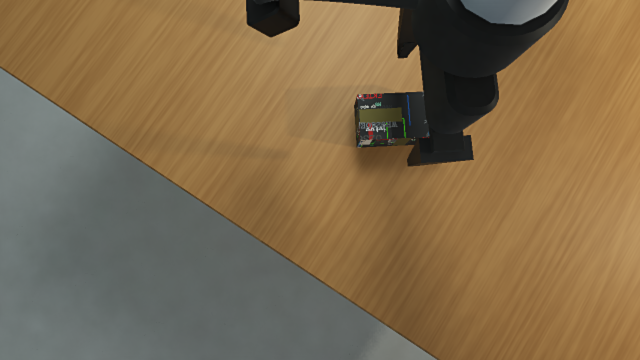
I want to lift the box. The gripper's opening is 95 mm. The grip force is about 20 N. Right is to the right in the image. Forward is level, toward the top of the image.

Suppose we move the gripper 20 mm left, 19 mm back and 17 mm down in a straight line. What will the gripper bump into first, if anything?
Nothing
